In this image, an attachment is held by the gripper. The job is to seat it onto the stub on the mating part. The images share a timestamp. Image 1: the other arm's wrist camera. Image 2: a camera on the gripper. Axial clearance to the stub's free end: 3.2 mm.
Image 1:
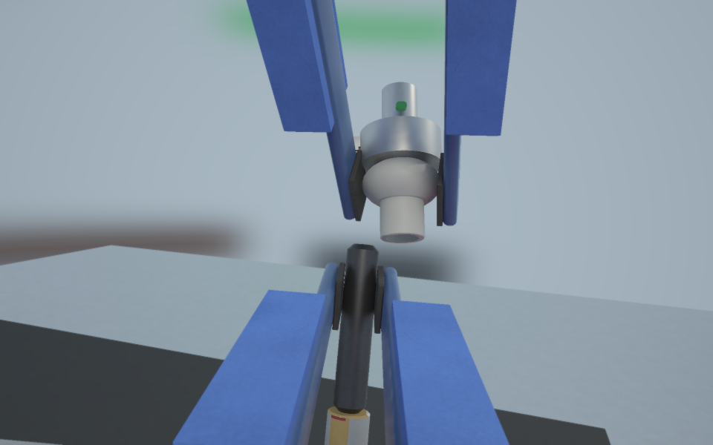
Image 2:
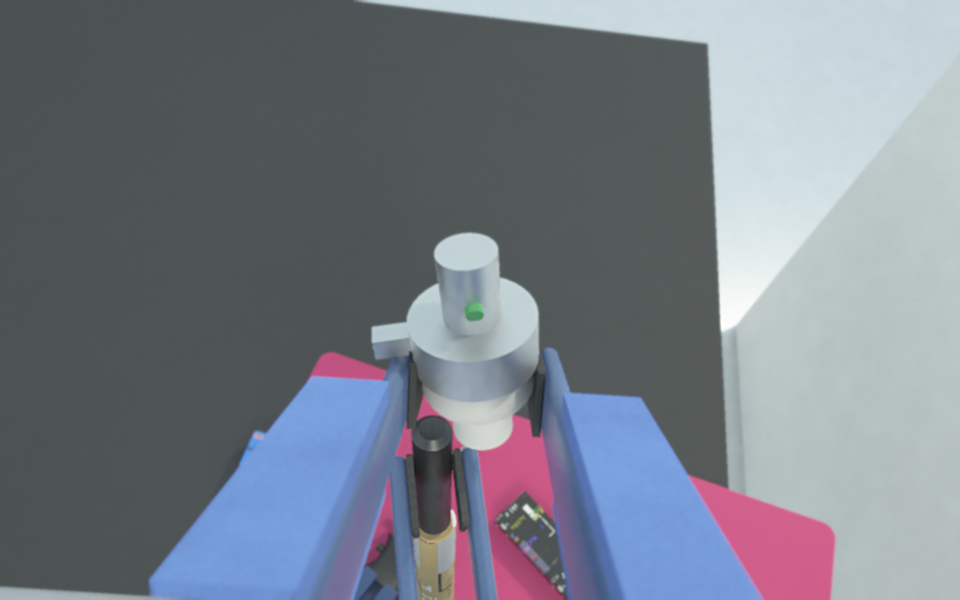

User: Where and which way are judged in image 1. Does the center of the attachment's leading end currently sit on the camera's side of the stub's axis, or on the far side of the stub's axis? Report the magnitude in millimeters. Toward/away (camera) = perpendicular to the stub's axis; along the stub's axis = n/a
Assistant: 2.6 mm to the camera's side
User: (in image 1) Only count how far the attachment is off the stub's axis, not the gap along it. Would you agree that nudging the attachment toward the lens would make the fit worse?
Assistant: Yes
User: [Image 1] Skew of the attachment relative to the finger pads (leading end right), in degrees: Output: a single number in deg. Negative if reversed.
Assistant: 6
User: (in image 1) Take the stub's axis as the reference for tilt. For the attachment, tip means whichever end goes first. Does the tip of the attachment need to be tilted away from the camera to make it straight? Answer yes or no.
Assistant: yes
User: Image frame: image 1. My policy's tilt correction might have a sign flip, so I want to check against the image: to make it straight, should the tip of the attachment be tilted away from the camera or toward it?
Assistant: The tip should be tilted away from the camera.
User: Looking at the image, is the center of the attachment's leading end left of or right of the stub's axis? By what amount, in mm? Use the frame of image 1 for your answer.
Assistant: 13.5 mm right
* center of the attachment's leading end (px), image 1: (402, 238)
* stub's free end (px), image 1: (363, 244)
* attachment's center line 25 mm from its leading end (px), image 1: (401, 171)
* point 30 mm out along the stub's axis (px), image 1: (370, 162)
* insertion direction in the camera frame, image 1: [-0.09, 0.99, -0.12]
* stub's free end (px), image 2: (431, 428)
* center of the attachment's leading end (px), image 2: (483, 426)
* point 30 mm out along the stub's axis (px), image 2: (430, 360)
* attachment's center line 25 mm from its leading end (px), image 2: (476, 360)
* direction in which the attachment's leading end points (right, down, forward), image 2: [0.07, 0.76, 0.64]
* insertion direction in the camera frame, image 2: [-0.04, 0.68, 0.73]
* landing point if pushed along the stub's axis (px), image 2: (482, 433)
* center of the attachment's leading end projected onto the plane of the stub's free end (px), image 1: (401, 247)
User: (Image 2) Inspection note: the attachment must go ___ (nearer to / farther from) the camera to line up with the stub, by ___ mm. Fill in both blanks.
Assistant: Farther from, 0.9 mm
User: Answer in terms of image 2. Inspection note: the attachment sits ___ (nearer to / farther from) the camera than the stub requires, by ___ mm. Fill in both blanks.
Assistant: Nearer to, 0.9 mm
